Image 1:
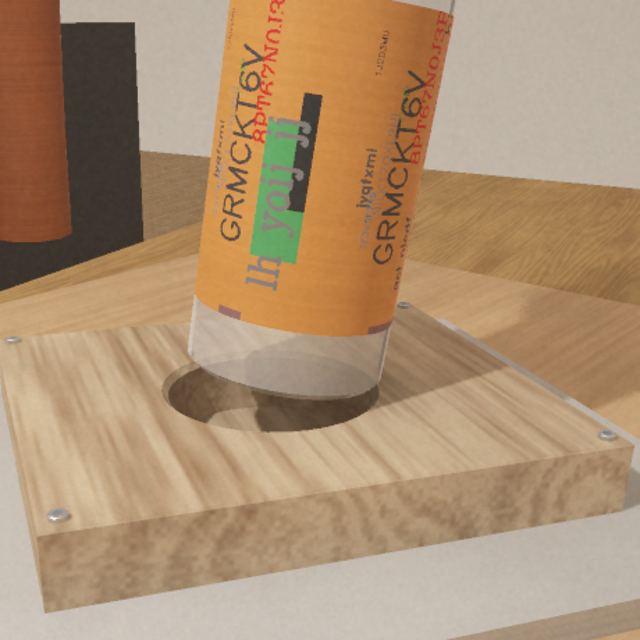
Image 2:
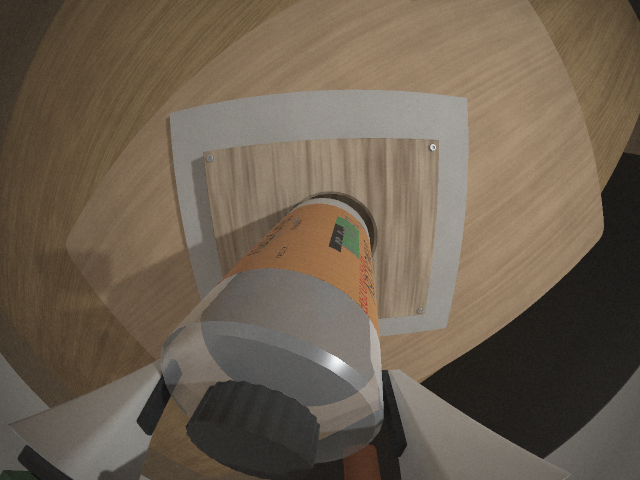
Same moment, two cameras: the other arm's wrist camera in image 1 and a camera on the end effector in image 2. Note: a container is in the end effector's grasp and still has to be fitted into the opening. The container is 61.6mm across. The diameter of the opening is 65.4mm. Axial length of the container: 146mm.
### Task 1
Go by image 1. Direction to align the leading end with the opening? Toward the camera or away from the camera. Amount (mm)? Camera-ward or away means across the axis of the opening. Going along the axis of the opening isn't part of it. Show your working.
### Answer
Image 1: leading end at (283, 365), opening at (270, 387)
Image 2: leading end at (324, 241), opening at (329, 239)
Let g be the gap along the axis, d the offset away from image 1's camera, and s the offset to the right in image 1
s ≈ 4.1 mm
In image 1 it looks 6.8 mm out along the axis: 0.93 g + 0.37 d = 6.8
In image 2 it looks 1.1 mm out along the axis: 0.33 g + 0.87 d - 0.37 s = 1.1
Solving: g = 7.2 mm, d = 0.3 mm
So: Toward, 0.3 mm
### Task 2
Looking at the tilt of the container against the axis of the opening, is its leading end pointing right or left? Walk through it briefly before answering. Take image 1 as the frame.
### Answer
Leading end at (283, 365)
50 mm back along its center line: (309, 208)
If it were straight, that would be at (287, 207)
The difference has a component of 22.3 px right
At about 3.37 px/mm, that's 22.3 / 3.37 = 6.6 mm
Its back end leans asin(6.6 / 50) = 8° that way, so its leading end points left
So: Left
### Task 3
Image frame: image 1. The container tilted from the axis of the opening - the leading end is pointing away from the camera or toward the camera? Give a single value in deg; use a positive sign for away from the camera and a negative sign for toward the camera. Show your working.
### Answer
Leading end at (283, 365)
50 mm back along its center line: (309, 208)
If it were straight, that would be at (287, 207)
The difference has a component of 1.3 px away from the camera
At about 0.67 px/mm, that's 1.3 / 0.67 = 1.9 mm
Its back end leans asin(1.9 / 50) = 2° that way, so its leading end points toward the camera
So: -2
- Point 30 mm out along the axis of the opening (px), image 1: (271, 296)
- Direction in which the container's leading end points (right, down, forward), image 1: [-0.15, 0.92, 0.36]
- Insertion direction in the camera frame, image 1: [-0.02, 0.91, 0.40]
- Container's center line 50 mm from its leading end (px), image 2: (312, 274)
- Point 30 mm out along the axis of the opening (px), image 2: (331, 256)
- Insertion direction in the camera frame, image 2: [0.00, -0.33, 0.94]
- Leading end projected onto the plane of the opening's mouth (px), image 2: (324, 238)
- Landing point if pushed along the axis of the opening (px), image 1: (283, 387)
